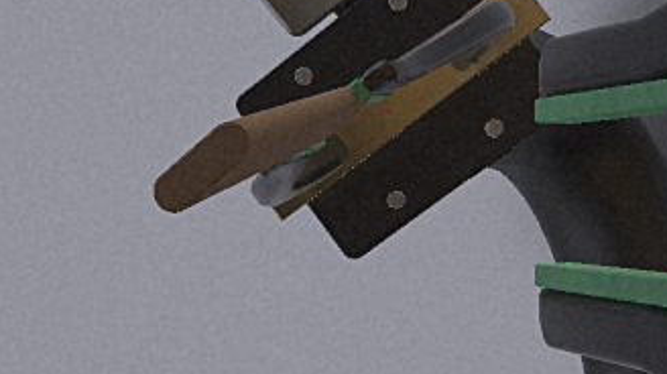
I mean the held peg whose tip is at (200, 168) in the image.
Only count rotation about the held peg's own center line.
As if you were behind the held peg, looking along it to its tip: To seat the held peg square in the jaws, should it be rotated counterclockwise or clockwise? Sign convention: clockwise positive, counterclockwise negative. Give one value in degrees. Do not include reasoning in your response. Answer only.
-2
